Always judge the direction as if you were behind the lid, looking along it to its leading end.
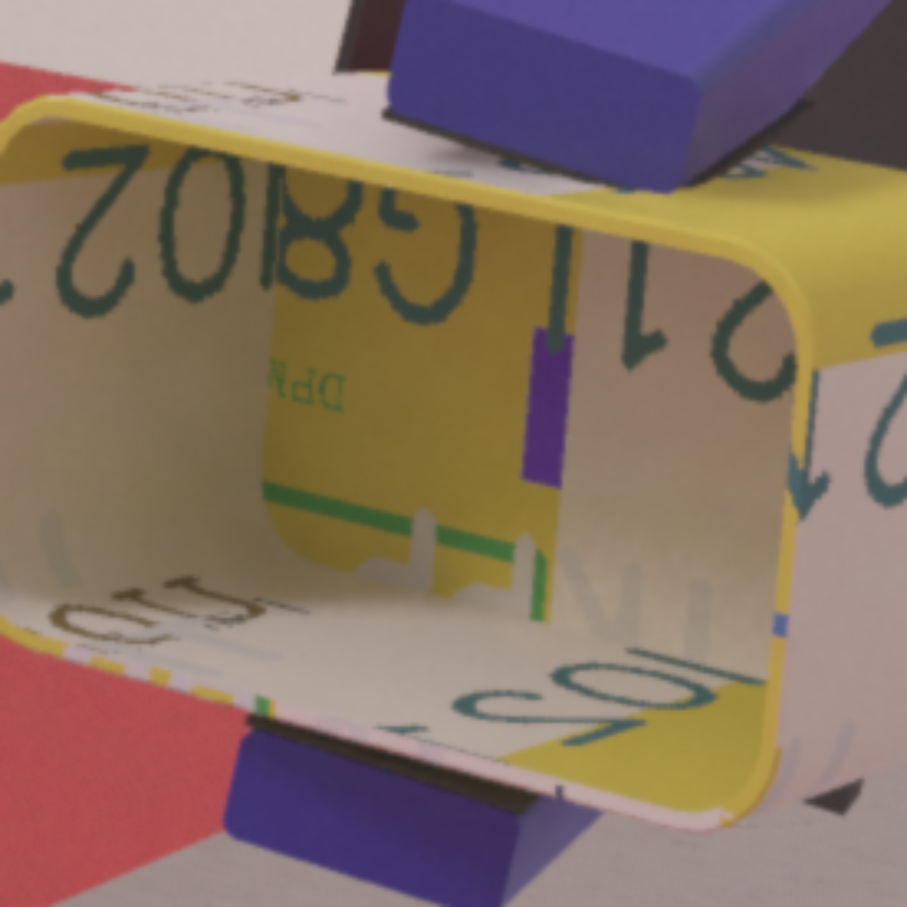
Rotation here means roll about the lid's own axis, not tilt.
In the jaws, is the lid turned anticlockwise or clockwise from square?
clockwise
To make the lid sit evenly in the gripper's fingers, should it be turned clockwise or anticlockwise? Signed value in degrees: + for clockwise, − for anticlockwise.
-11
